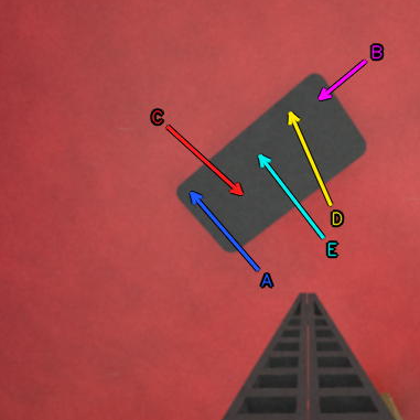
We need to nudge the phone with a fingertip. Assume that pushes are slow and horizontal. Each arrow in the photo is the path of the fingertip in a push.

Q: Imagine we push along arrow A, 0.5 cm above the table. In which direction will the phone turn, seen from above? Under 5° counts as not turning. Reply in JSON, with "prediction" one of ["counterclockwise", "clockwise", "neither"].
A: {"prediction": "clockwise"}
